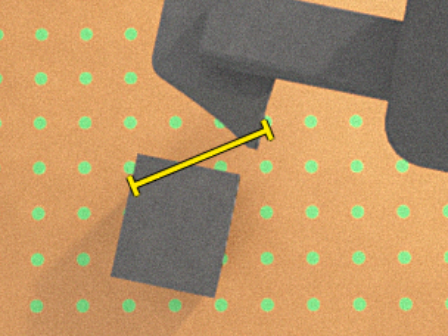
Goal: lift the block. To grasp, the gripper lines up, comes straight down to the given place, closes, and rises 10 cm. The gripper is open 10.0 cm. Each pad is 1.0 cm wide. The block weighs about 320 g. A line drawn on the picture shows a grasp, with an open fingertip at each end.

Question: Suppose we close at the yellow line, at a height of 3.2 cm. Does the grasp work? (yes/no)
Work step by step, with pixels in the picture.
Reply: Open fingertips: [133, 185] and [267, 130]
Way in: clear.
The fingers overlap it by 4.6 cm from their tips.
They meet a corner or a slope.
That's too steep for friction to hold.
Answer: no
